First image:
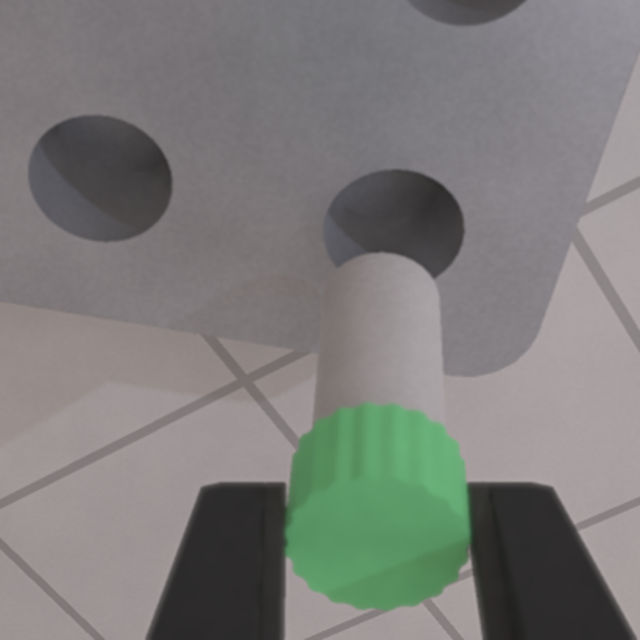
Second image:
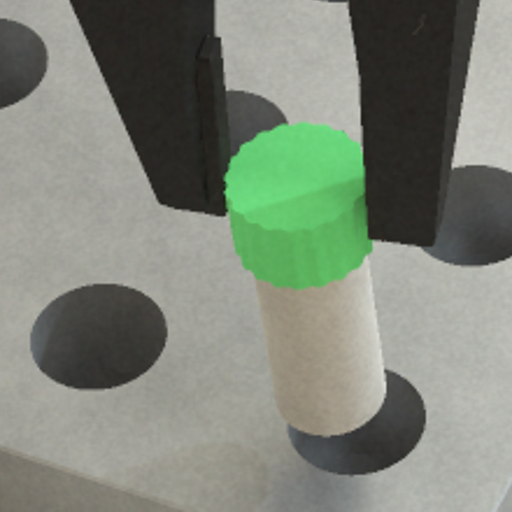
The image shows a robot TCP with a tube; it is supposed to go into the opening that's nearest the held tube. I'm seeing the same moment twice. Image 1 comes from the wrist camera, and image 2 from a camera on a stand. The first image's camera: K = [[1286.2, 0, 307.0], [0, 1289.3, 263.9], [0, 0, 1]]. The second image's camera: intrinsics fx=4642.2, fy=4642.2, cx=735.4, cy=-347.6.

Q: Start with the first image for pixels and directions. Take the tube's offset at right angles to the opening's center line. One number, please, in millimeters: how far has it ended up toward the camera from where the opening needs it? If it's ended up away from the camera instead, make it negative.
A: -3.9 mm
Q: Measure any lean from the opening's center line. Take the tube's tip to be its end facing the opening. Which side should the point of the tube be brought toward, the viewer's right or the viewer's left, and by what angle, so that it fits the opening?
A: The viewer's left, 3°
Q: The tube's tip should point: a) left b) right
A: a
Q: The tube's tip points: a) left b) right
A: b
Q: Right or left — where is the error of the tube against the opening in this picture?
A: Left
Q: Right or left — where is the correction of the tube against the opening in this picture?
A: Right
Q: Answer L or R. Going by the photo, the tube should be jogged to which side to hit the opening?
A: R
